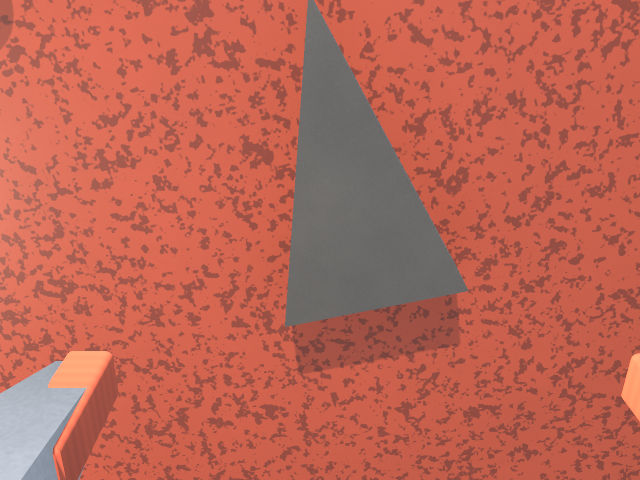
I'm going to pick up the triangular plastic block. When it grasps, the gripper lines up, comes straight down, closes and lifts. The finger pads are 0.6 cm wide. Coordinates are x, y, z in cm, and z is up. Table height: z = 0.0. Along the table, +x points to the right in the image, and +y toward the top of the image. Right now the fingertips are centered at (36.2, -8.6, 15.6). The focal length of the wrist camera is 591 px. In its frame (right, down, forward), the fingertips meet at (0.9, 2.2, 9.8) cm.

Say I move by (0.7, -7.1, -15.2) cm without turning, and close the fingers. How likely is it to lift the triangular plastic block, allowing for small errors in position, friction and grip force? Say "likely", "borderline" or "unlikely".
borderline

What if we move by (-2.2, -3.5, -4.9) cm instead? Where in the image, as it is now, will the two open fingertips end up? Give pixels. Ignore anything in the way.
(106, 369) and (424, 370)

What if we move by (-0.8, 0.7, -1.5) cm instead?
(93, 289) and (550, 292)

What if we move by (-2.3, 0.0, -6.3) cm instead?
(103, 227) and (424, 230)

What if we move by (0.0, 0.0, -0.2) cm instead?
(120, 365) and (618, 367)
